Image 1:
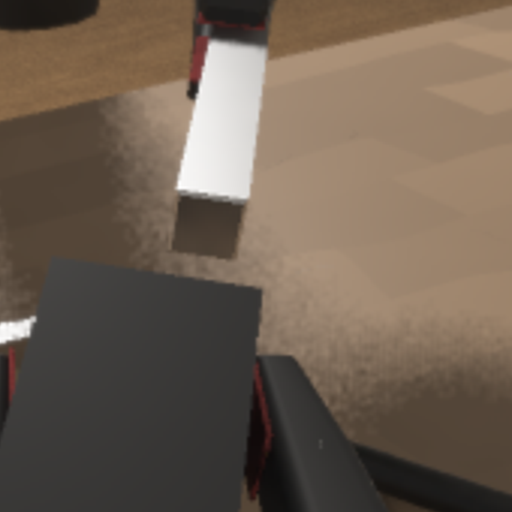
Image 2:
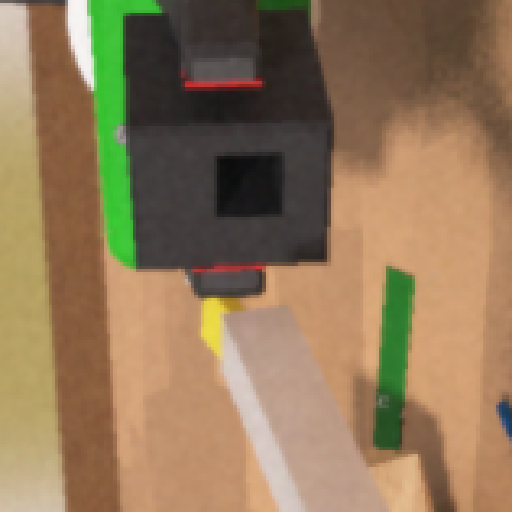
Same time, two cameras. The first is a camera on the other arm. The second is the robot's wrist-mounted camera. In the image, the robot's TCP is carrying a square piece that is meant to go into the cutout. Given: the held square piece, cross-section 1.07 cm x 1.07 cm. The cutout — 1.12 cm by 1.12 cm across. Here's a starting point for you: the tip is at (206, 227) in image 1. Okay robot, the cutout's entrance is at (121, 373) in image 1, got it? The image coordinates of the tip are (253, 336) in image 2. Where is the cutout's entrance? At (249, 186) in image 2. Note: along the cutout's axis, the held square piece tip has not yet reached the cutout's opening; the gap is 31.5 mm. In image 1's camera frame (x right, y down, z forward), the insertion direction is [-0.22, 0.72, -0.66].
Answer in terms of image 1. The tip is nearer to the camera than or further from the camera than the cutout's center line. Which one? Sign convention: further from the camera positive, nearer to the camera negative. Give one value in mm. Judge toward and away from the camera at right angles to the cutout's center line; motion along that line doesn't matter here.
-1.8

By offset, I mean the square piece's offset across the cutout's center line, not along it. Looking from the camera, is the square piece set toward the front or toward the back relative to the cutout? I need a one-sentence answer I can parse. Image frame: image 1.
It is set toward the front.

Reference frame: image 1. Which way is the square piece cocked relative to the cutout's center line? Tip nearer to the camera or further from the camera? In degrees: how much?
10 deg nearer
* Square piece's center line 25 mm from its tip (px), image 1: (219, 155)
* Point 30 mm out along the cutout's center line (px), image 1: (149, 234)
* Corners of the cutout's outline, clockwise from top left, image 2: (216, 156), (283, 154), (282, 216), (217, 218)
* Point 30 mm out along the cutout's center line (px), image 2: (263, 284)
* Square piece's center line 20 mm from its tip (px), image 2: (287, 412)
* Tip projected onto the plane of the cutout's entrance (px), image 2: (240, 231)
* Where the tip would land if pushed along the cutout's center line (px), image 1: (183, 375)
